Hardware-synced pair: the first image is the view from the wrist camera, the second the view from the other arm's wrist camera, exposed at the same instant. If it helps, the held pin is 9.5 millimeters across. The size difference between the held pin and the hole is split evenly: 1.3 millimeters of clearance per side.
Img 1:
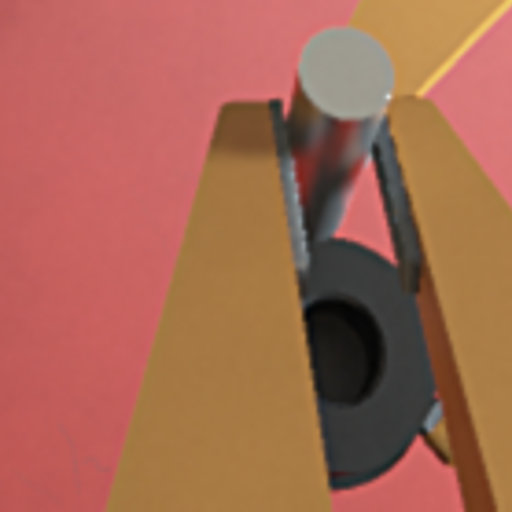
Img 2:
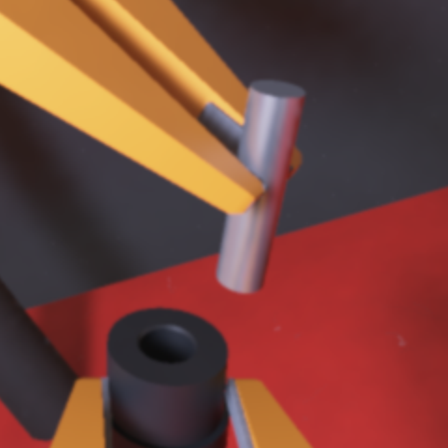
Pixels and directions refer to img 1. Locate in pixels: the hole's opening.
(335, 348)

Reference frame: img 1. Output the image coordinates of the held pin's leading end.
(307, 201)

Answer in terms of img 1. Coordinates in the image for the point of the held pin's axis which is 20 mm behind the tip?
(324, 144)

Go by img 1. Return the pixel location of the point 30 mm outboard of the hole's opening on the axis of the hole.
(364, 316)

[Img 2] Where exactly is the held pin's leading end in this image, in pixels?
(239, 278)

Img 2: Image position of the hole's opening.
(166, 343)

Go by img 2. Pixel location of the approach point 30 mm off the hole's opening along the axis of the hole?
(172, 222)

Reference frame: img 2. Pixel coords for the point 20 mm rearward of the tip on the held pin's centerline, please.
(257, 191)

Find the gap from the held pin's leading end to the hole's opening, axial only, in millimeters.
20.5

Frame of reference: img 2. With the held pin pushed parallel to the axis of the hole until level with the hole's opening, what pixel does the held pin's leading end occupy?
(232, 361)

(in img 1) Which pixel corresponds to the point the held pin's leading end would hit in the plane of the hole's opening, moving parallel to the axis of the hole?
(294, 233)

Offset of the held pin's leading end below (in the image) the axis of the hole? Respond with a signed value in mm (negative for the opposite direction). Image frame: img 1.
-13.7

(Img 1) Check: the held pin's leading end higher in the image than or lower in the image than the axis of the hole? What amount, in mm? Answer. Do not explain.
13.7 mm higher

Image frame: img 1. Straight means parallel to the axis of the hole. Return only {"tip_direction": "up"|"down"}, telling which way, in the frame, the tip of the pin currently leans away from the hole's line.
{"tip_direction": "down"}

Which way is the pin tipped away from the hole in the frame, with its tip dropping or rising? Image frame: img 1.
dropping

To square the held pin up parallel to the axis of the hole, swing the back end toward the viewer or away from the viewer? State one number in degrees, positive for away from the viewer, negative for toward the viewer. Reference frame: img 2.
3
